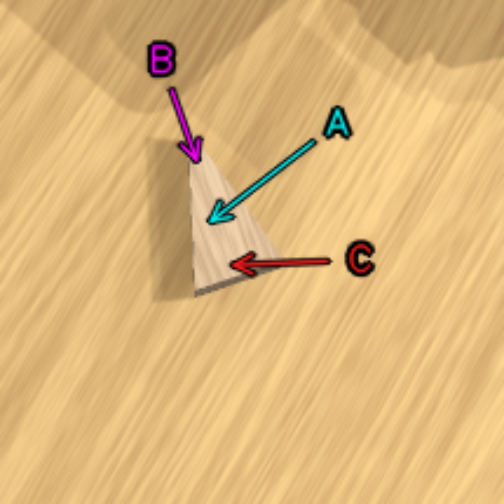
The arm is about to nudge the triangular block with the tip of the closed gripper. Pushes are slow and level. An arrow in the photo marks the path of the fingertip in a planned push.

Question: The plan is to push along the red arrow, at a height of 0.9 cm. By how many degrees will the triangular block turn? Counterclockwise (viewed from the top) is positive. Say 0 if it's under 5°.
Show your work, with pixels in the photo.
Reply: The push goes from [327, 261] to [234, 265].
In the photo, it goes mostly left.
The center of mass is at [221, 230].
The push's line passes below the center of mass.
Pushing left, below the center of mass, turns it clockwise.
Answer: -21
